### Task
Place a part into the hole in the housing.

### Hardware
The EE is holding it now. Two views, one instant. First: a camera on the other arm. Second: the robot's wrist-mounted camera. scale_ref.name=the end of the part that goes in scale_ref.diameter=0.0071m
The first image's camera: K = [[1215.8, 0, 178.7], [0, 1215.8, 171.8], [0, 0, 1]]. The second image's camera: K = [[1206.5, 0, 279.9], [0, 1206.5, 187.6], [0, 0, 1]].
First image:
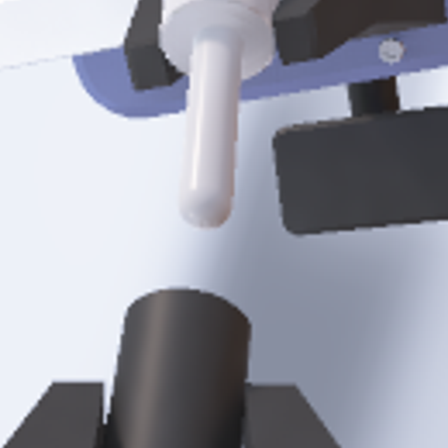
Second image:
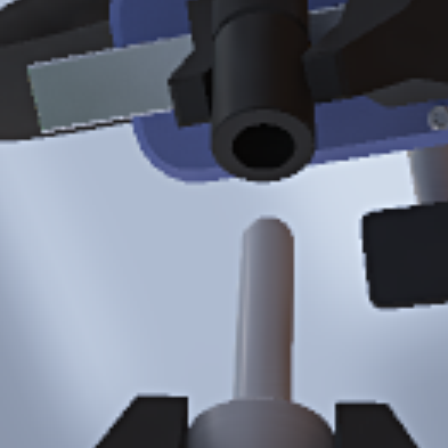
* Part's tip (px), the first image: (203, 224)
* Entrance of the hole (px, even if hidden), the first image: (188, 323)
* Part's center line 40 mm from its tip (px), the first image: (220, 11)
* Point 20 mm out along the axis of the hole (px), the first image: (205, 192)
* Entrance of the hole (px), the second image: (263, 147)
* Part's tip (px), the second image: (268, 224)
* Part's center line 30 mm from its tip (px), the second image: (261, 413)
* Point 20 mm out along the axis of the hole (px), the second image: (265, 253)
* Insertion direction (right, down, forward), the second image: [-0.02, -0.71, 0.70]
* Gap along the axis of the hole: 14 mm
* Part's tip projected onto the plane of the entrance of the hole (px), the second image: (266, 149)
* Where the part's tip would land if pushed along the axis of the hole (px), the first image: (190, 320)
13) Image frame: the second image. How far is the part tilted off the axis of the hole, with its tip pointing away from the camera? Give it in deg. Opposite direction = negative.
0
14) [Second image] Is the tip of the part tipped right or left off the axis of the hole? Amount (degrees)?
Right, 2°
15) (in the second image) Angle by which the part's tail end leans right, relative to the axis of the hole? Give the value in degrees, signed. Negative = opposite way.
-2
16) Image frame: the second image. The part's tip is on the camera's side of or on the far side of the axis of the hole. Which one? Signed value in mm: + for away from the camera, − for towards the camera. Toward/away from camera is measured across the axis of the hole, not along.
0
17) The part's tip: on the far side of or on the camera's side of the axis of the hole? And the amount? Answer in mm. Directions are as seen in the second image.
0 mm
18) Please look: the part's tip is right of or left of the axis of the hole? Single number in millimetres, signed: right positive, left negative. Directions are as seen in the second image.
0
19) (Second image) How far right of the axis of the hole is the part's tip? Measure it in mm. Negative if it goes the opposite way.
0
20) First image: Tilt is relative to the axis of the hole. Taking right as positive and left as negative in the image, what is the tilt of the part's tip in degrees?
2°
